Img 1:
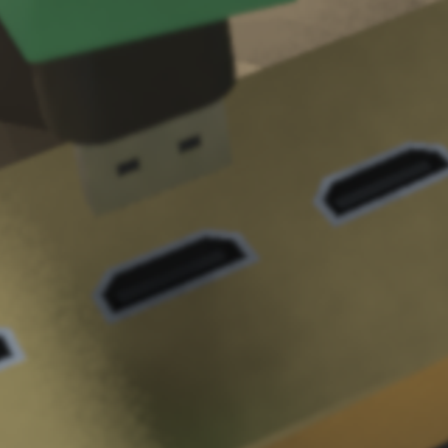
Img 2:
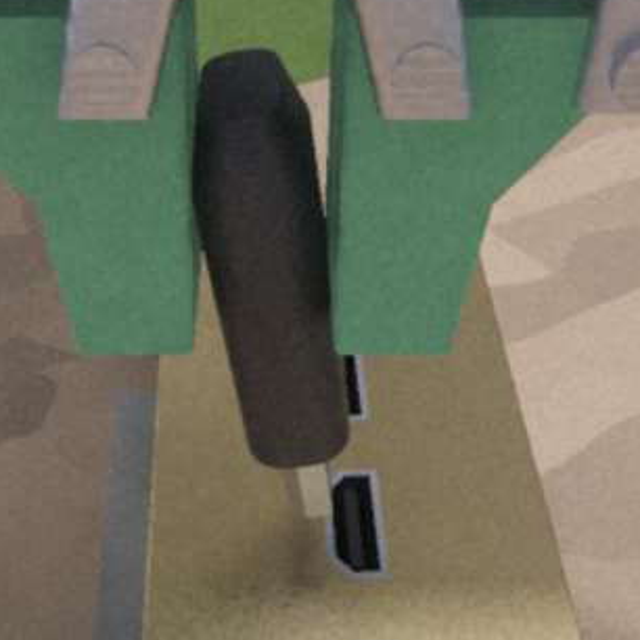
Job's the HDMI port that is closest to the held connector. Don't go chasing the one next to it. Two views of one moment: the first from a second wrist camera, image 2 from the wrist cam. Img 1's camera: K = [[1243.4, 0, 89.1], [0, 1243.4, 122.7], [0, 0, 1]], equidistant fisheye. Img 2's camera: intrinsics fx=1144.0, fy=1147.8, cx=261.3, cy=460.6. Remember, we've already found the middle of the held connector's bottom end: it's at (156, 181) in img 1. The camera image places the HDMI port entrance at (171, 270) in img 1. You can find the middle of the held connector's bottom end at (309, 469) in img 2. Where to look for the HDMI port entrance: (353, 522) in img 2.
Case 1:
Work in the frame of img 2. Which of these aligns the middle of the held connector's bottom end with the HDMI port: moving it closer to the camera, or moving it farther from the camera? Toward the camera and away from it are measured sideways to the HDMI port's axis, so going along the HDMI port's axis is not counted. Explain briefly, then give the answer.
Img 2: tip at (309, 469), HDMI port at (353, 522)
Img 1: tip at (156, 181), HDMI port at (171, 270)
Let g be the gap along the axis, d the offset away from img 2's camera, and s the offset to the right in img 2
s ≈ -5.1 mm
In img 2 it looks 5.2 mm out along the axis: 0.66 g + 0.75 d + 0.02 s = 5.2
In img 1 it looks -0.4 mm across the axis (right is positive): 0.96 d + 0.27 s = -0.4
Solving: g = 6.9 mm, d = 1.0 mm
So: Closer
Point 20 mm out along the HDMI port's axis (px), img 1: (151, 108)
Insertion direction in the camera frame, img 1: [0.13, 0.76, 0.64]
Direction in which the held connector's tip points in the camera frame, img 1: [0.18, 0.83, 0.53]
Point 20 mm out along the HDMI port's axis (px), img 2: (362, 386)
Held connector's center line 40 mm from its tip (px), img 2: (248, 135)
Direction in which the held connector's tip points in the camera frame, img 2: [0.15, 0.69, 0.71]
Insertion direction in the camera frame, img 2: [0.01, 0.70, 0.71]
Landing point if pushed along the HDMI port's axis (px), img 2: (308, 512)
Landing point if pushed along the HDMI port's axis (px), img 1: (162, 232)
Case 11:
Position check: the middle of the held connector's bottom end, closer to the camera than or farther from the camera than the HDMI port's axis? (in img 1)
Farther
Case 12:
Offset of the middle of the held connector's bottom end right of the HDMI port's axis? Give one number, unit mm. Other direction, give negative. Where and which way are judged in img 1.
-0.3
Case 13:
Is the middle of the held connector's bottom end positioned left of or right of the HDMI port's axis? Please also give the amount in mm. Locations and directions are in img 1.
Left, 0.3 mm
